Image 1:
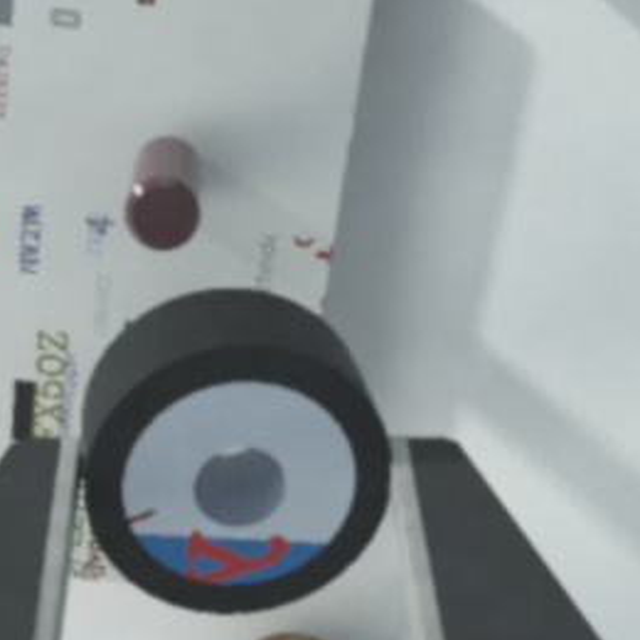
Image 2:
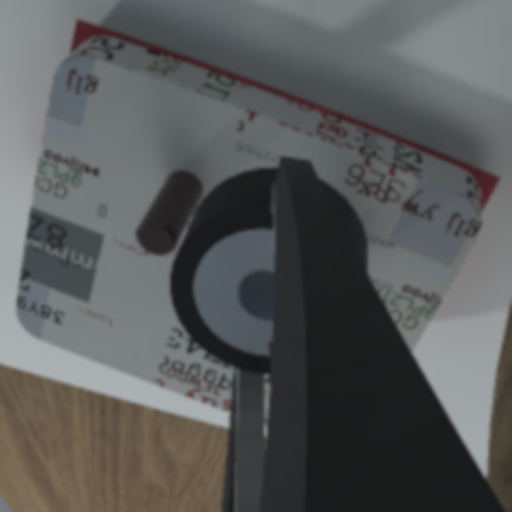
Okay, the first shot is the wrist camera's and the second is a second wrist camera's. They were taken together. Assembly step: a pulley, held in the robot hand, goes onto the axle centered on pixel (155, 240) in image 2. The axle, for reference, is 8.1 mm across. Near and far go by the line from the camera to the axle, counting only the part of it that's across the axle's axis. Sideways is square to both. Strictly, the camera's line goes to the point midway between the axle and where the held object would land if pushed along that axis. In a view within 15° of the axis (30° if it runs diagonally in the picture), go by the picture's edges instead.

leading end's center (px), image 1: (223, 417)
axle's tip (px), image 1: (161, 216)
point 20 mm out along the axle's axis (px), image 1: (153, 276)
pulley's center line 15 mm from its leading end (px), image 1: (239, 484)
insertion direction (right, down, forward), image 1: [0.00, -0.45, 0.89]
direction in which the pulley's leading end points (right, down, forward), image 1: [-0.11, -0.49, 0.86]
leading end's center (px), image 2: (277, 248)
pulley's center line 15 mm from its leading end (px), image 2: (267, 293)
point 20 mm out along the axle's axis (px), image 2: (119, 305)
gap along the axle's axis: 1.9 mm
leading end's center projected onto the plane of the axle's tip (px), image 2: (279, 243)
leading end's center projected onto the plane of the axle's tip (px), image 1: (223, 410)

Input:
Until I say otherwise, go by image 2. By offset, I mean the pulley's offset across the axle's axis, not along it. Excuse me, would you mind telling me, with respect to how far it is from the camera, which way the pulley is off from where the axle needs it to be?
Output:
Too near the camera

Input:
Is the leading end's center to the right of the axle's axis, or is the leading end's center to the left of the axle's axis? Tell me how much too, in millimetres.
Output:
right, 20.8 mm

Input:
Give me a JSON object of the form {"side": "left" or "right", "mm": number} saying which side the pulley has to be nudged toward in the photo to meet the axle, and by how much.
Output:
{"side": "left", "mm": 20.8}

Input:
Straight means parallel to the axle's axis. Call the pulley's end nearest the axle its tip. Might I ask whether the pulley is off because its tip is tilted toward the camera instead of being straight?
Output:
No

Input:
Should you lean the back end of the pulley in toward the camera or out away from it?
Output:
away

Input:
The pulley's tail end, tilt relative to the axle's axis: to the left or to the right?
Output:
right

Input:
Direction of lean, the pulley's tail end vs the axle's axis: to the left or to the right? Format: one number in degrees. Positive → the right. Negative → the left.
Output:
+1.9
